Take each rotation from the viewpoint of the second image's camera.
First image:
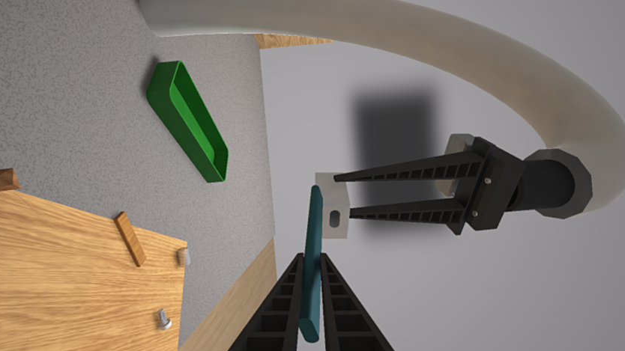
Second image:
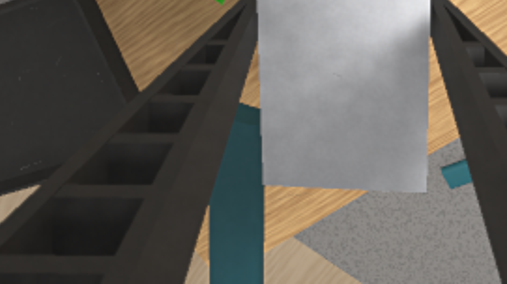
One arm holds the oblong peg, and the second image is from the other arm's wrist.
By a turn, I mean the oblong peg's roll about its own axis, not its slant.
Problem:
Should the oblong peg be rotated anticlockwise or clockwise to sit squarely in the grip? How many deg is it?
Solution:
16.7° anticlockwise
